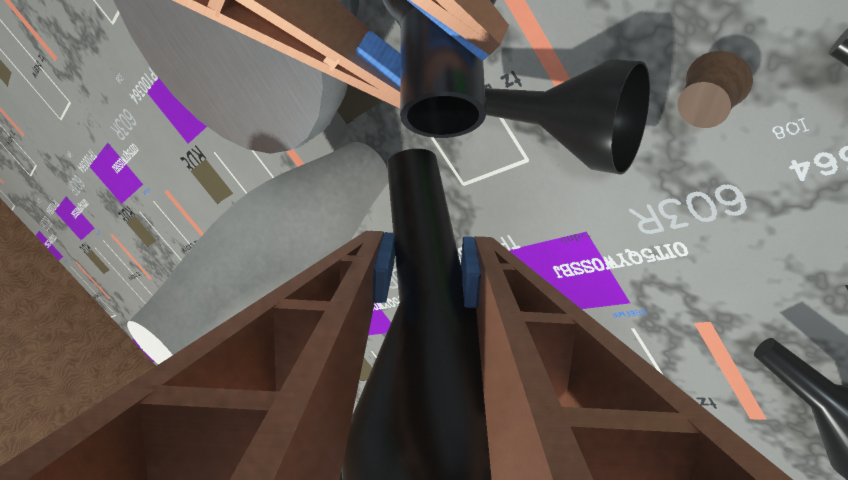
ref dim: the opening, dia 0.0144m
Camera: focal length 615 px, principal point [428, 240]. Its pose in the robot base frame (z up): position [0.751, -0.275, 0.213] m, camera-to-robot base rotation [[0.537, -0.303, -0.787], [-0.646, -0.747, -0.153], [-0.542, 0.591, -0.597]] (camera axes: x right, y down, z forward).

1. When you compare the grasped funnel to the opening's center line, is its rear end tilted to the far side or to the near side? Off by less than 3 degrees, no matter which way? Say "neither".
neither
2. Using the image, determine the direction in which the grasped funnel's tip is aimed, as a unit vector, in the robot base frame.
[-0.09, 0.73, -0.68]
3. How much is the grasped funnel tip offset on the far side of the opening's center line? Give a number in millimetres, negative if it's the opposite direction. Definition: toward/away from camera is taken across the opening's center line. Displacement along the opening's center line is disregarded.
5.3
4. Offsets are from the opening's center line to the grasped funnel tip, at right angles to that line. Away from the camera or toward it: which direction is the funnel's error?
Away from the camera.
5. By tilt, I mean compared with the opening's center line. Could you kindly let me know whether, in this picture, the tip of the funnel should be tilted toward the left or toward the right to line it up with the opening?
The tip should be tilted toward the right.
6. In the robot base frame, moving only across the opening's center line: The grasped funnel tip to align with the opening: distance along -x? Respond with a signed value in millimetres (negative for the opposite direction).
-8.0
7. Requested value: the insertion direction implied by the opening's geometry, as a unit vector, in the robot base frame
[0.00, 0.65, -0.76]
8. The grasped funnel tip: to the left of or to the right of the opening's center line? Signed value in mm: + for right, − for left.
-6.4
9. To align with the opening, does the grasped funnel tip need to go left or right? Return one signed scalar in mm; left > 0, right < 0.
-6.4
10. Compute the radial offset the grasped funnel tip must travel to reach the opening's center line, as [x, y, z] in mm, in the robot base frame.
[8.0, -1.9, -1.7]
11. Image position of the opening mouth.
[443, 116]
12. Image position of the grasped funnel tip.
[411, 161]
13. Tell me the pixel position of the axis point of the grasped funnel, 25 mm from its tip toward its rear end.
[429, 276]
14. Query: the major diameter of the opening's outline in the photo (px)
72 px
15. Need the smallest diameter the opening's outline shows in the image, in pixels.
39 px
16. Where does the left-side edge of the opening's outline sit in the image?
[407, 116]
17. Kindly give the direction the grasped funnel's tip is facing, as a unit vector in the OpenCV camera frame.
[-0.15, -0.92, 0.36]
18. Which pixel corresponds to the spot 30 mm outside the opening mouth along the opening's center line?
[446, 258]
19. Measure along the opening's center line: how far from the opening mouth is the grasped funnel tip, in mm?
7.2 mm
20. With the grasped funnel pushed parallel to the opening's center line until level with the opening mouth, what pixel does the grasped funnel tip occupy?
[411, 130]
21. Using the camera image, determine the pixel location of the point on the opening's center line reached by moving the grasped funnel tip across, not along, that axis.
[443, 148]
